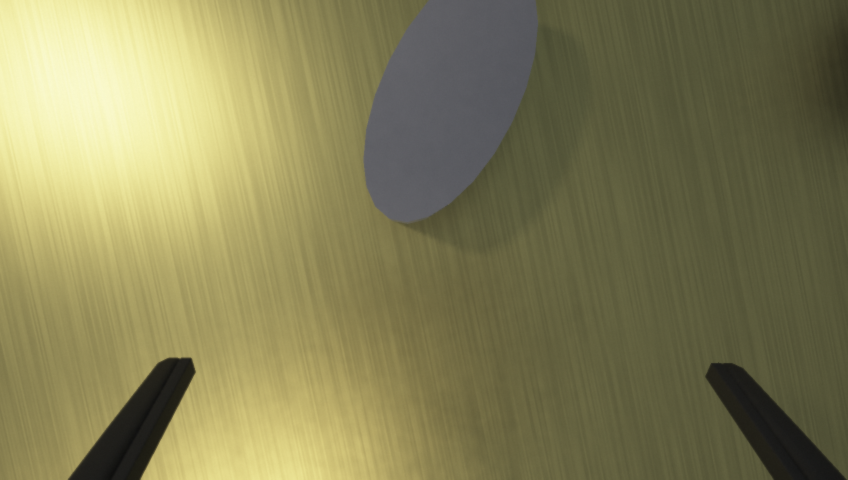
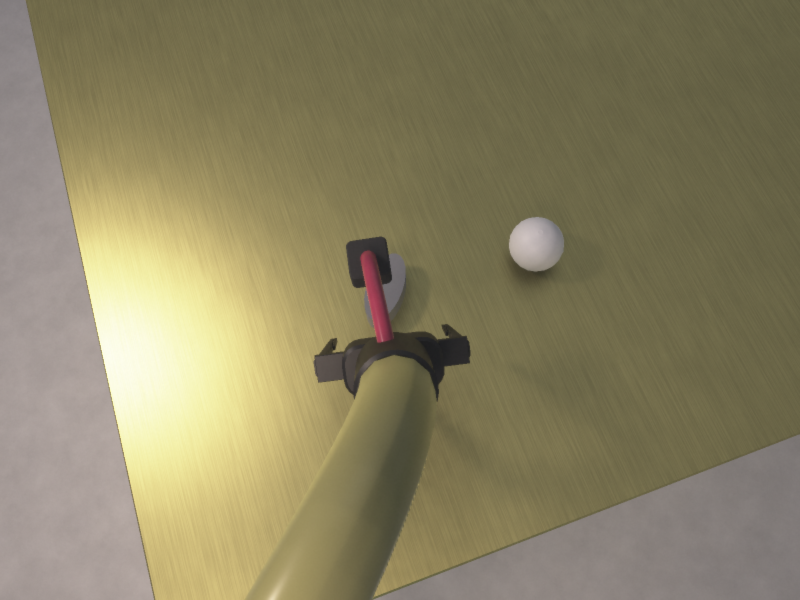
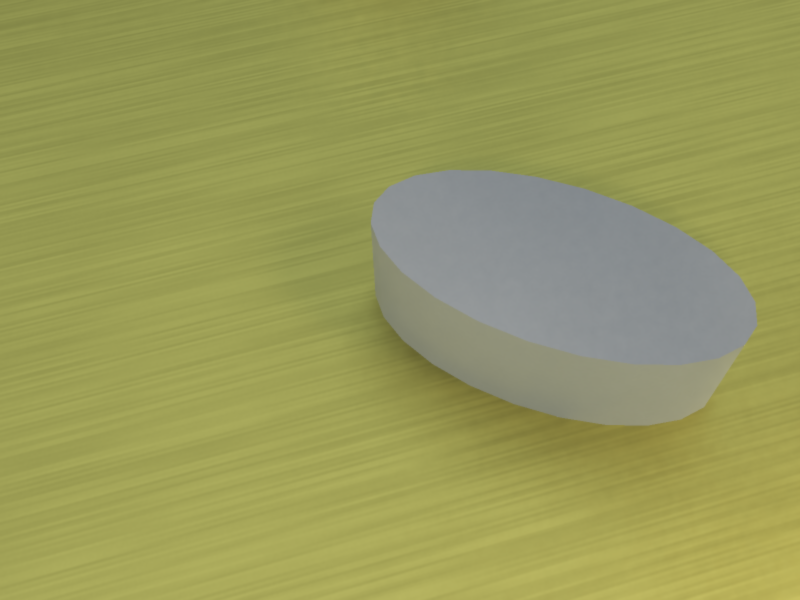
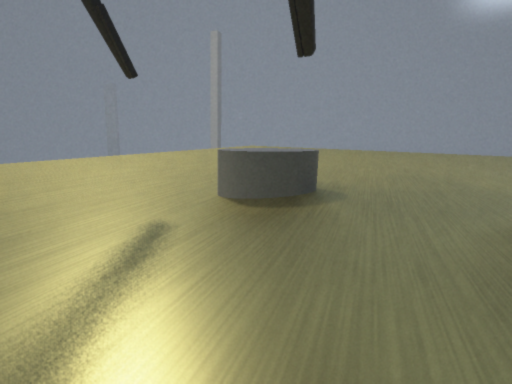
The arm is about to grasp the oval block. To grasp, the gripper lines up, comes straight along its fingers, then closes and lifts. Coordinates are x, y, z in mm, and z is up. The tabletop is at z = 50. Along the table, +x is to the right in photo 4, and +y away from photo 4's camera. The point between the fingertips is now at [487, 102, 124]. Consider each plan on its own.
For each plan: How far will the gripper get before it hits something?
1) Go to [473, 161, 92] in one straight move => All the way
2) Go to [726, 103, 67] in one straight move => About 133 mm
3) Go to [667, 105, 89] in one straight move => About 134 mm
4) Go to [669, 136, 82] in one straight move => About 133 mm
